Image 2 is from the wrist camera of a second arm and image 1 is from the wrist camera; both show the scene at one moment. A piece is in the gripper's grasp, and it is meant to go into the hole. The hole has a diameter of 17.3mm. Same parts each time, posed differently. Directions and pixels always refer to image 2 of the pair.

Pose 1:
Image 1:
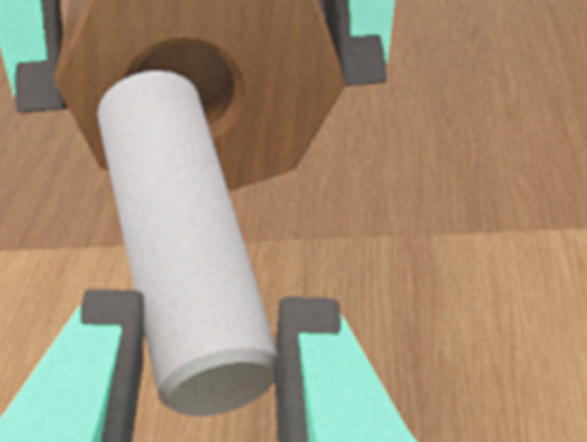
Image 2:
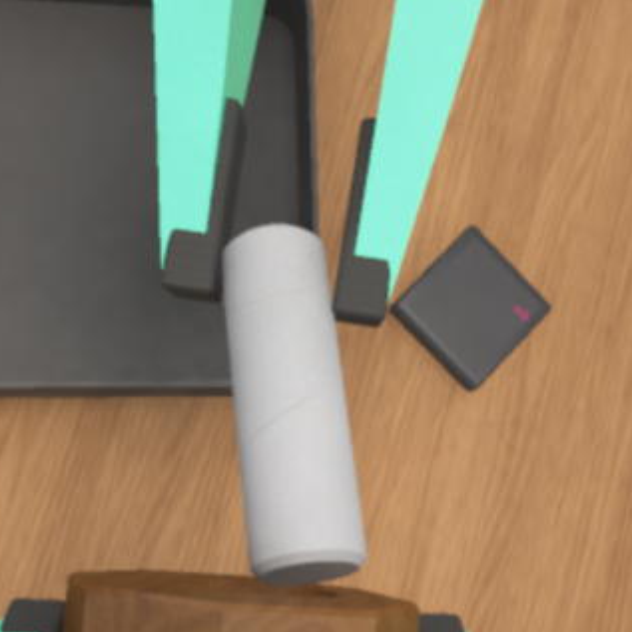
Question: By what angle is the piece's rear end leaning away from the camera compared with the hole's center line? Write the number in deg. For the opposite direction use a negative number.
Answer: +16.4
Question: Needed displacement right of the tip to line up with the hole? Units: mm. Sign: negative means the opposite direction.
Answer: -6.1
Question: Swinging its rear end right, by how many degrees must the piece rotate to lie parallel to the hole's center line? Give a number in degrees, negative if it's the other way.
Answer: +10.8

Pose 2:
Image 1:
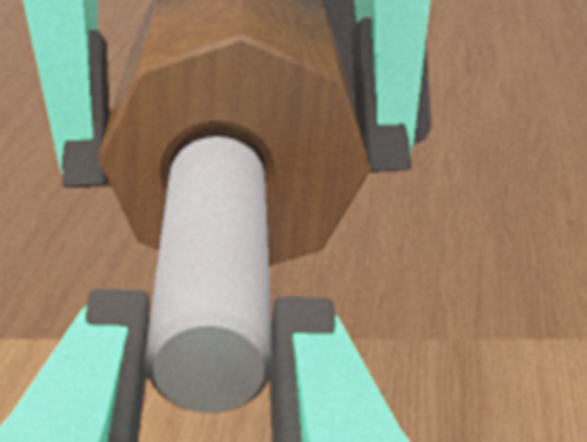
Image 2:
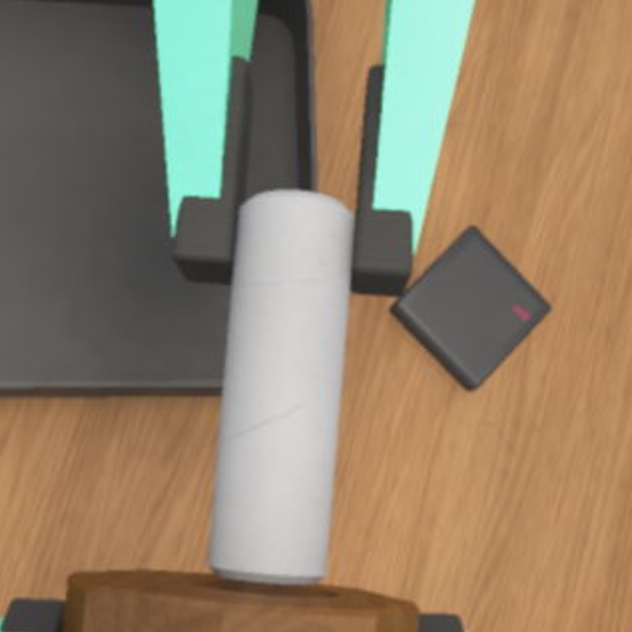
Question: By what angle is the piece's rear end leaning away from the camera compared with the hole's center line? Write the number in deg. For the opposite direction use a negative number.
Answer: 0.0
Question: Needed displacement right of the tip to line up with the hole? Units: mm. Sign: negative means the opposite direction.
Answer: 0.0
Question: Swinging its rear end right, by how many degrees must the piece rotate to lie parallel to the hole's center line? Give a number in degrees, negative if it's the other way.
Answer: 0.0

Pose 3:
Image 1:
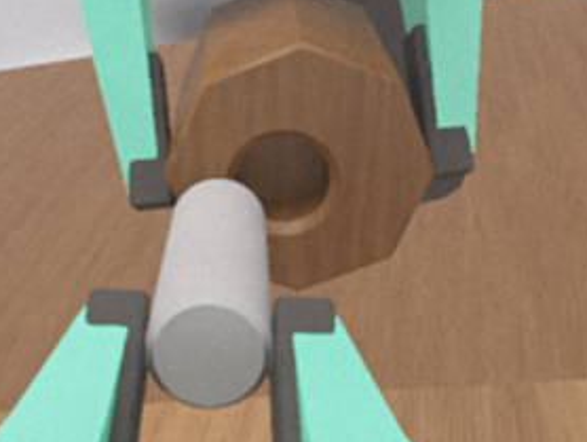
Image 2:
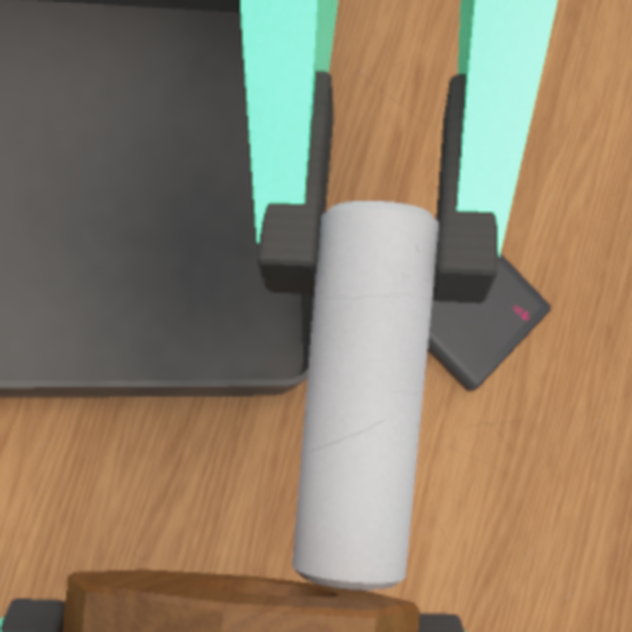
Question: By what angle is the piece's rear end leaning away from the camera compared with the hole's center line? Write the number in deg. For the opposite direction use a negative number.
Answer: -7.3
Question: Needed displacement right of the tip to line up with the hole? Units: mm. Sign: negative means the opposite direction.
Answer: -11.7

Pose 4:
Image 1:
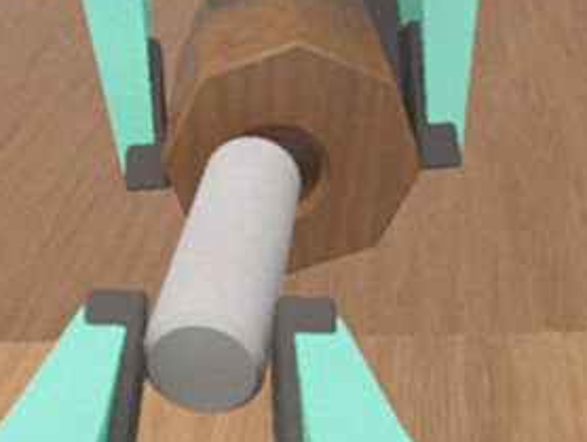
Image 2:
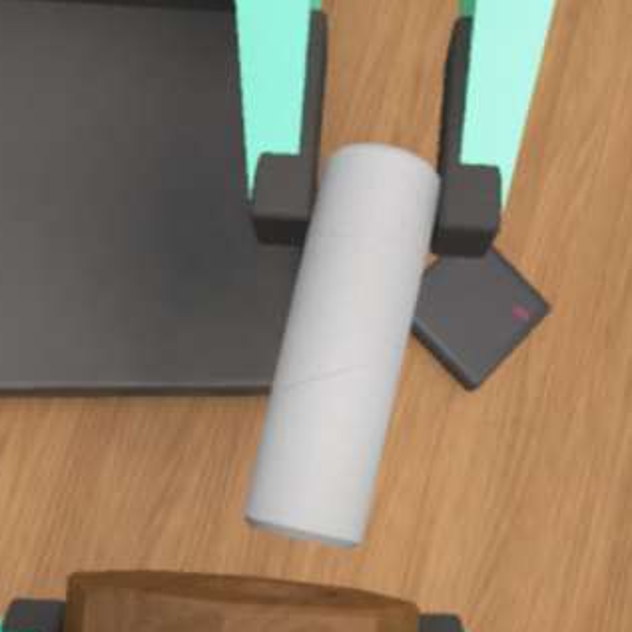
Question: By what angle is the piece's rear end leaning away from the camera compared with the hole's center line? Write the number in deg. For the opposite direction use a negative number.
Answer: +0.2
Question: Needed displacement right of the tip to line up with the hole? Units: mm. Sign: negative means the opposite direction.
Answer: -4.2
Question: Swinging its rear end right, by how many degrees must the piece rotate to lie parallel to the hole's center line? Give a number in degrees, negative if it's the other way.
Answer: -8.0

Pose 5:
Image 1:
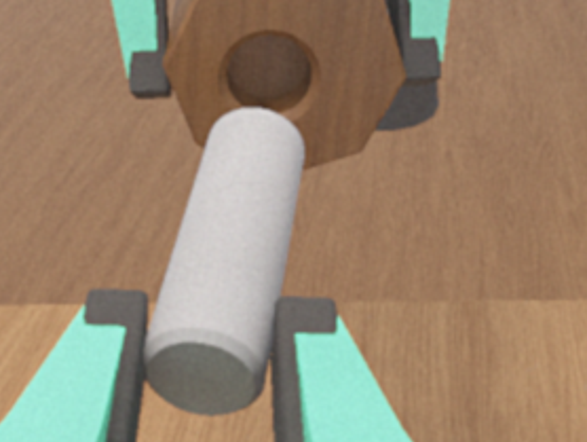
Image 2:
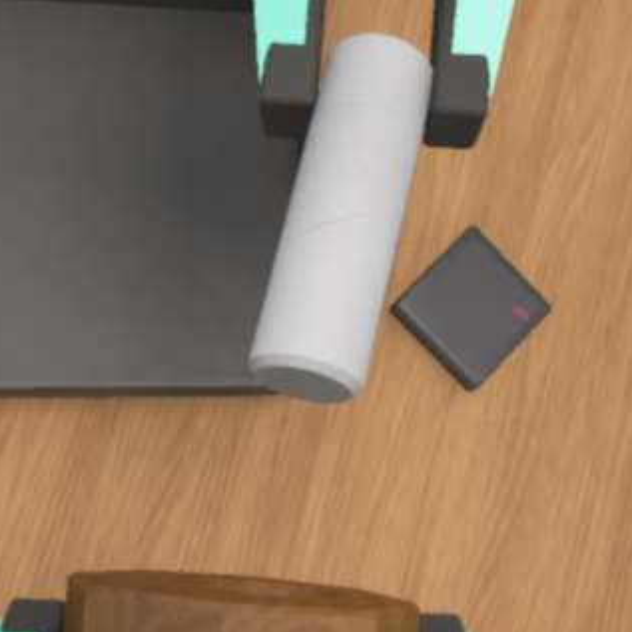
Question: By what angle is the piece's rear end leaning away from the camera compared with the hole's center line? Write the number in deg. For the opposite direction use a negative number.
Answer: +9.6
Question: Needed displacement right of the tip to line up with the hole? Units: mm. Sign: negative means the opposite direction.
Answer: -2.9
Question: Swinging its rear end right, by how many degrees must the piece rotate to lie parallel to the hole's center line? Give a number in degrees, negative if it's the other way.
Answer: -8.7

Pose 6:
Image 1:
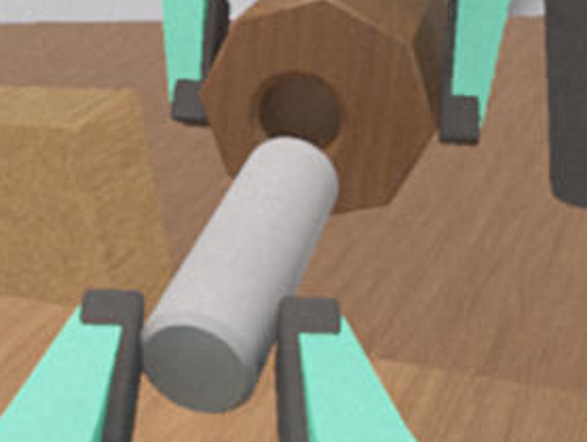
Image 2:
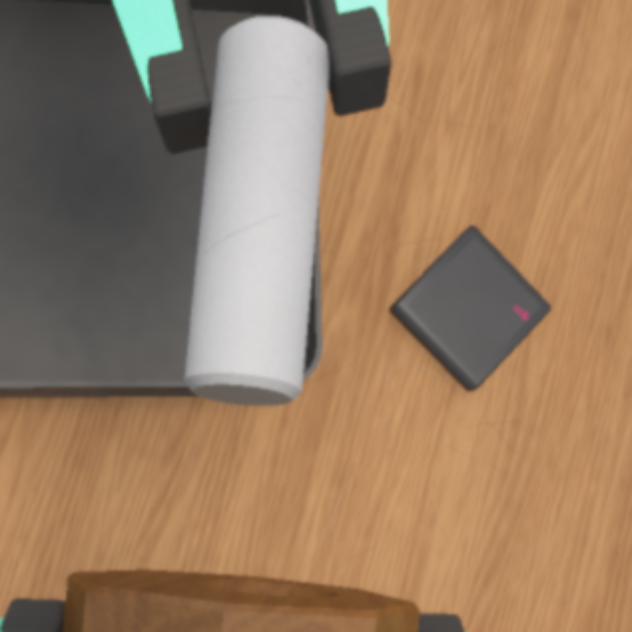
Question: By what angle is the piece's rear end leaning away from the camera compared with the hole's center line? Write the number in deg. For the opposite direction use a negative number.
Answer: +4.0
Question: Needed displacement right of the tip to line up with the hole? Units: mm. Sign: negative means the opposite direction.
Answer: +5.5
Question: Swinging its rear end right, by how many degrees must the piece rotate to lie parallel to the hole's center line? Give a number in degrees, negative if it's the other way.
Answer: -0.2
